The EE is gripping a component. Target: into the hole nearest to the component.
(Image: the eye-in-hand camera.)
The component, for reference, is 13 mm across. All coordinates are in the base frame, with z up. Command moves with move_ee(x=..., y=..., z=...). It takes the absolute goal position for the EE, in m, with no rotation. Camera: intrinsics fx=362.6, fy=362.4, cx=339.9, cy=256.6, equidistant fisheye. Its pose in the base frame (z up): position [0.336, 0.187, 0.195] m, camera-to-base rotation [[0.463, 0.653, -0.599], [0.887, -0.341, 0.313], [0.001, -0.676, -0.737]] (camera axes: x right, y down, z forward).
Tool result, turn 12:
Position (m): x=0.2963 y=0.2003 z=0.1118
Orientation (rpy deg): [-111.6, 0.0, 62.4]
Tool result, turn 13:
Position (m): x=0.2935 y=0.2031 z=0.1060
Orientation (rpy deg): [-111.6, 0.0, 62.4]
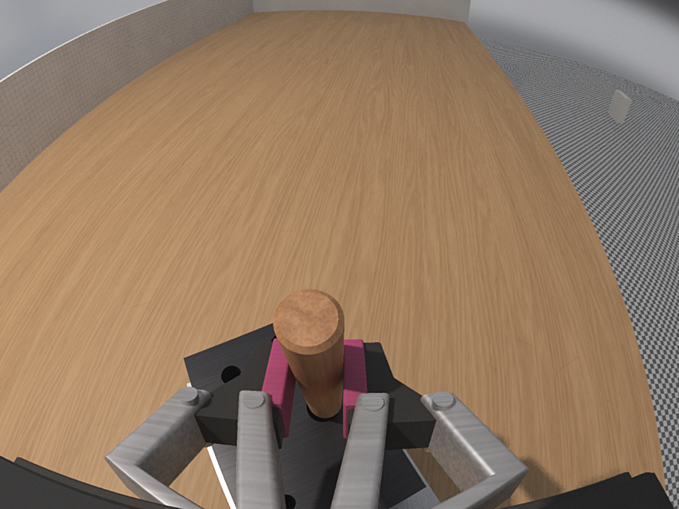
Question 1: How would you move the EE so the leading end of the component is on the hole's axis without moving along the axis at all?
move_ee(x=0.2931, y=0.2021, z=0.1060)
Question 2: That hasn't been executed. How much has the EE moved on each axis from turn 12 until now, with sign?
x=-0.0028 y=0.0028 z=-0.0058
